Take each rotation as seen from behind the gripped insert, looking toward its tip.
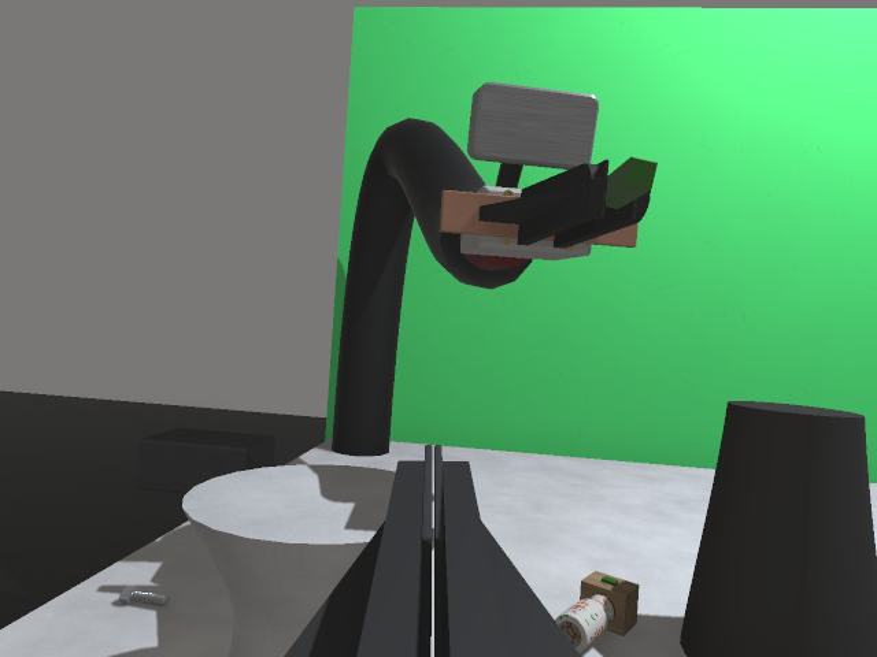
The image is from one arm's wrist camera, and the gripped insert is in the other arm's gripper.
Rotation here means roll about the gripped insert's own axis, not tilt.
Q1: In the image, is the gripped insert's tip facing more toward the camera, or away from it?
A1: Toward

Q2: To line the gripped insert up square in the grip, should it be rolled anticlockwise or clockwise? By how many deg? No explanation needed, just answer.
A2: Clockwise, 9°
